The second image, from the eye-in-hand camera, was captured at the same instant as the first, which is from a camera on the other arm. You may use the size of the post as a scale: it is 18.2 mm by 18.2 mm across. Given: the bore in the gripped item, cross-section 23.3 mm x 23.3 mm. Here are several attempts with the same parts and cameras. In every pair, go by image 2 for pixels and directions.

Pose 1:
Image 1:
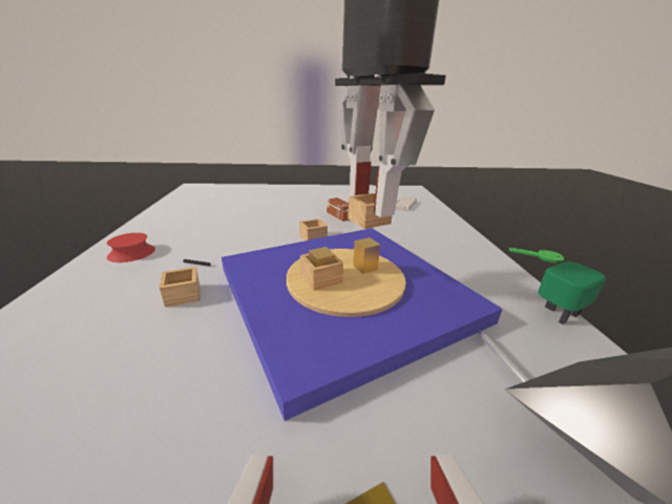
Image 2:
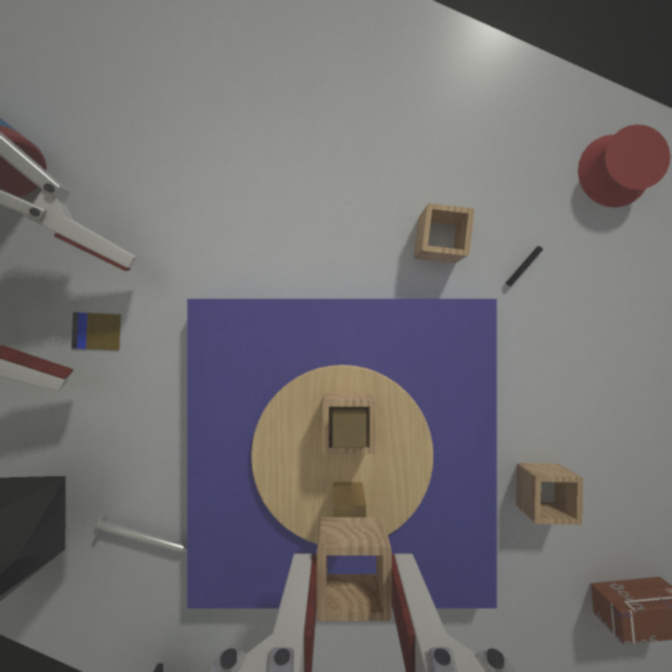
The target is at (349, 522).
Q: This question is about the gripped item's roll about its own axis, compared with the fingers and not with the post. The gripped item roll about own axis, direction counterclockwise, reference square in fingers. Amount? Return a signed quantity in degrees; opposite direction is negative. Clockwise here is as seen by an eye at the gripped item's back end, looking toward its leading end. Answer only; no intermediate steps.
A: 0.0
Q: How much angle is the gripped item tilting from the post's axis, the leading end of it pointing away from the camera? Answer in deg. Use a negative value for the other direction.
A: 0.0
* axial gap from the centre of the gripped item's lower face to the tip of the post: 22 mm

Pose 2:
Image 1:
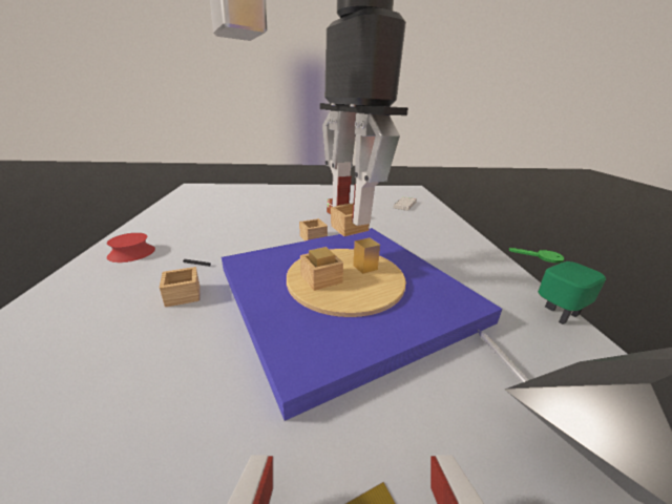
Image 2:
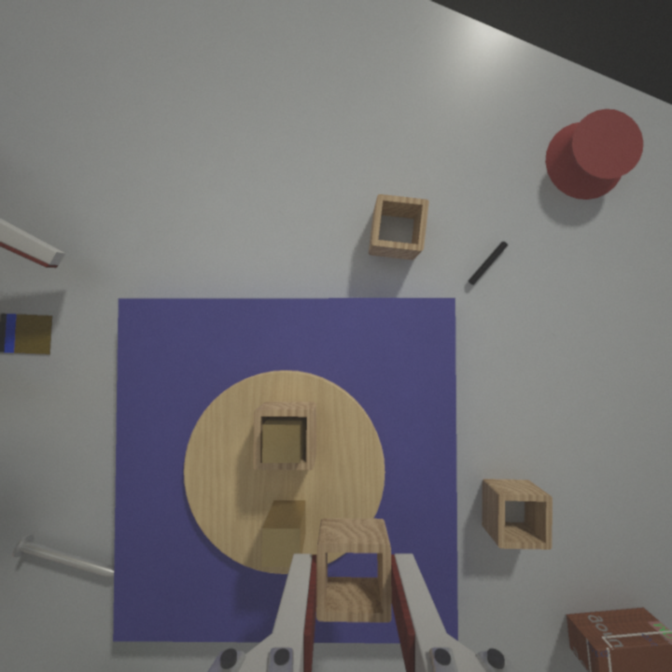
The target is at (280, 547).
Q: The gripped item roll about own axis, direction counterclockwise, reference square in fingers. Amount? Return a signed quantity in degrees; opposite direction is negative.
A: 0.0
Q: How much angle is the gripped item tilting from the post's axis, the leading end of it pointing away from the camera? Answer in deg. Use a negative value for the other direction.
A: 2.5
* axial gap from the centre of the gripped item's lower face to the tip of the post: 2 mm
